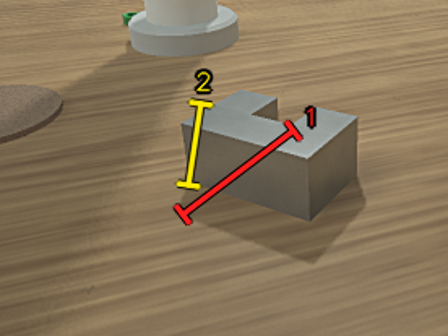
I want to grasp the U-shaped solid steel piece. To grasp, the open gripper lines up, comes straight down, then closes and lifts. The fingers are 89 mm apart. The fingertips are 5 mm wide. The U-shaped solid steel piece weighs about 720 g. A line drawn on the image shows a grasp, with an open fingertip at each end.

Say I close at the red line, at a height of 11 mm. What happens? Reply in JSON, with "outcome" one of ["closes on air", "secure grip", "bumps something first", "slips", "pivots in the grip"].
{"outcome": "secure grip"}
